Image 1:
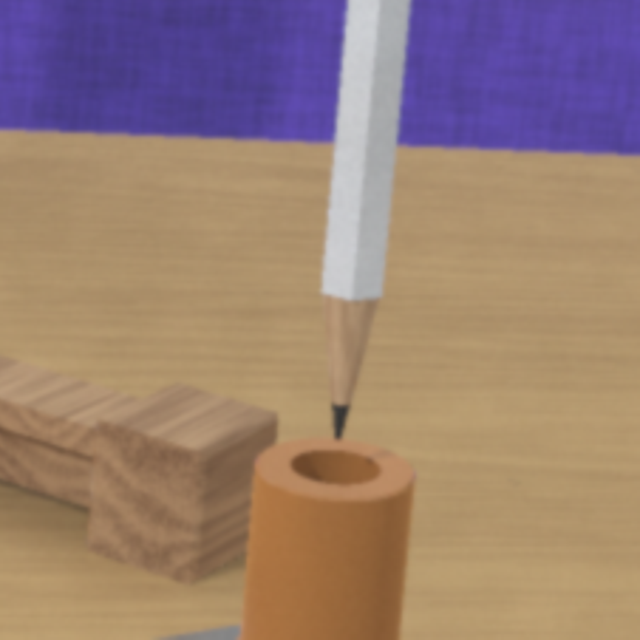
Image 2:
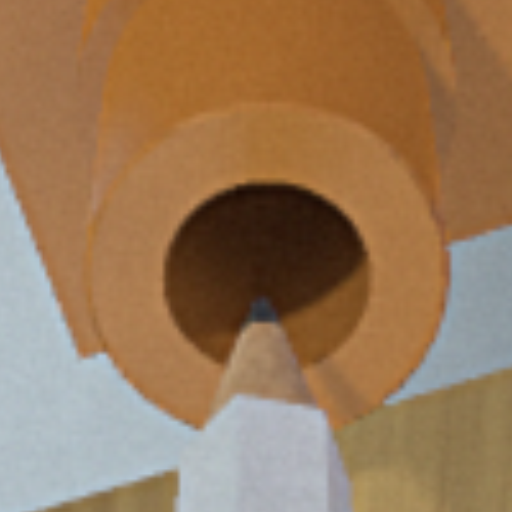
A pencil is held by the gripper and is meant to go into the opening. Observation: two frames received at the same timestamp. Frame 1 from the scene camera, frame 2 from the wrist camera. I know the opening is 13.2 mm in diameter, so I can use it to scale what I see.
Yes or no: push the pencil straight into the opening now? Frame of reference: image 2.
Yes. It's lined up and straight, so slide it straight in.
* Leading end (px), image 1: [337, 439]
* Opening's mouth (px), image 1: [335, 467]
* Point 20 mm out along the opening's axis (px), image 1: [348, 334]
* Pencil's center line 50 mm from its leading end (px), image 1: [369, 101]
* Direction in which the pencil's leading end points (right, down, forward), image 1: [-0.10, 0.98, 0.16]
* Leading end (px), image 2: [262, 305]
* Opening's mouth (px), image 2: [267, 279]
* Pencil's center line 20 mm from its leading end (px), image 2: [264, 450]
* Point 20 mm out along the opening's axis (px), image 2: [268, 418]
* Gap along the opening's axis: 4.4 mm
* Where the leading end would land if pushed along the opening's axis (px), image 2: [261, 277]
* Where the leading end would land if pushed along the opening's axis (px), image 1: [335, 468]
